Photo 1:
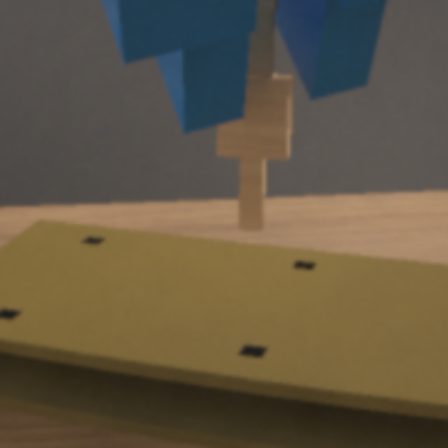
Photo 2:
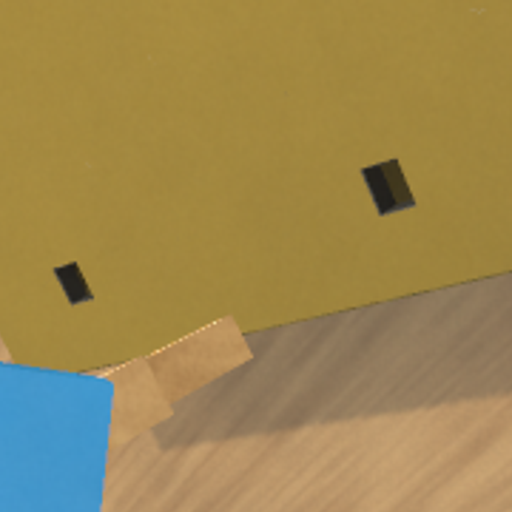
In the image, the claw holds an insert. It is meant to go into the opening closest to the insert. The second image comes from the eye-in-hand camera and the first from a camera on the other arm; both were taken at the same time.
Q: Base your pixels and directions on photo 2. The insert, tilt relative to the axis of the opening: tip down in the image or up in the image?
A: down
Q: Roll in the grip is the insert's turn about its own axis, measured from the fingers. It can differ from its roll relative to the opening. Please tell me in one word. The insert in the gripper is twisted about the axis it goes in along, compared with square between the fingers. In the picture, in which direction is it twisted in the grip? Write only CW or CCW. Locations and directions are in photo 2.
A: CW
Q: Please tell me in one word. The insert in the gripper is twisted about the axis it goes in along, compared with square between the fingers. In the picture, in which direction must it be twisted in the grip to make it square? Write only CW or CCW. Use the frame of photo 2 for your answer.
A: CCW
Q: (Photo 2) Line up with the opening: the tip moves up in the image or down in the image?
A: up
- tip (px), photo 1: (250, 228)
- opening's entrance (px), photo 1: (253, 351)
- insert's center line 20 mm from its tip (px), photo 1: (254, 130)
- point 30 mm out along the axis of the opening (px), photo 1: (256, 219)
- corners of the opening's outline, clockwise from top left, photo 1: (244, 344), (267, 347), (261, 357), (238, 354)
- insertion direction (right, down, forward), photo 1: [0.02, 0.96, 0.29]
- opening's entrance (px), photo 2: (388, 187)
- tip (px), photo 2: (228, 341)
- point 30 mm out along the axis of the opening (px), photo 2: (206, 301)
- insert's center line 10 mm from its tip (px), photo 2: (154, 382)
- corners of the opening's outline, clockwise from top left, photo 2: (361, 170), (396, 159), (415, 204), (380, 214)
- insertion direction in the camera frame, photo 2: [0.55, -0.49, 0.67]
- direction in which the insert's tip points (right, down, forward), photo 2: [0.58, -0.43, 0.69]
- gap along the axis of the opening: 30 mm
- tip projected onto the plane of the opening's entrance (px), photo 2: (404, 224)
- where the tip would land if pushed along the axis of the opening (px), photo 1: (248, 359)
